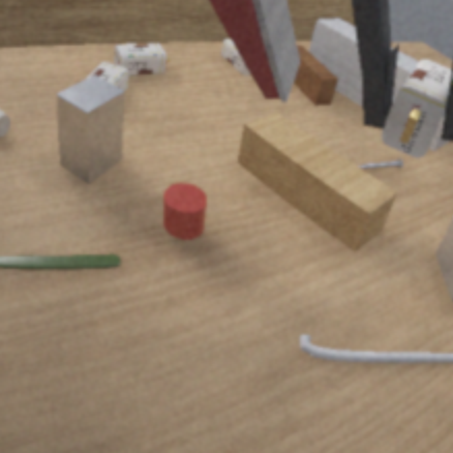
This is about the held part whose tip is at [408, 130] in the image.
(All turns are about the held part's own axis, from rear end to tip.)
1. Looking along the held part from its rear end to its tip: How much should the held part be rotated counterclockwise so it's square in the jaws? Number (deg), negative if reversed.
-14

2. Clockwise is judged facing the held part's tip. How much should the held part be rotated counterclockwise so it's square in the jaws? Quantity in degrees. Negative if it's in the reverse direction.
+14

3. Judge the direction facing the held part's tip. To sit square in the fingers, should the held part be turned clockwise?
No

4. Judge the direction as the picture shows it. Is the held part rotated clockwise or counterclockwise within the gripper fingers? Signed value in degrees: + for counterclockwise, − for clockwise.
-14

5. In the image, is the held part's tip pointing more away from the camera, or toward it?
Toward
